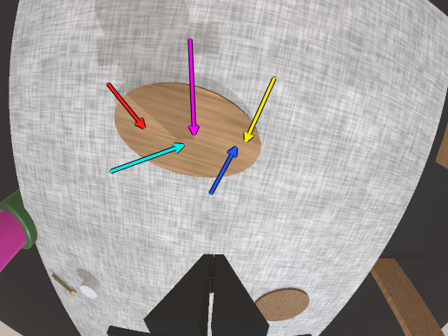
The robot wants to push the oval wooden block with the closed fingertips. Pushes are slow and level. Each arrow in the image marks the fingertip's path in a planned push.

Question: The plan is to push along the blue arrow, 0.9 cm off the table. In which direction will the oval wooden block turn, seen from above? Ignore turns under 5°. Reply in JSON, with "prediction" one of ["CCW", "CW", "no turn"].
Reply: {"prediction": "CCW"}

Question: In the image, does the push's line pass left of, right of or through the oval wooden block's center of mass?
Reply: Right of it

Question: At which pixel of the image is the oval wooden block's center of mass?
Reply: (185, 129)

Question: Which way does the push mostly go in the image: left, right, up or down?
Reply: up

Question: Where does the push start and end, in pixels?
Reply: From (211, 192) to (235, 148)
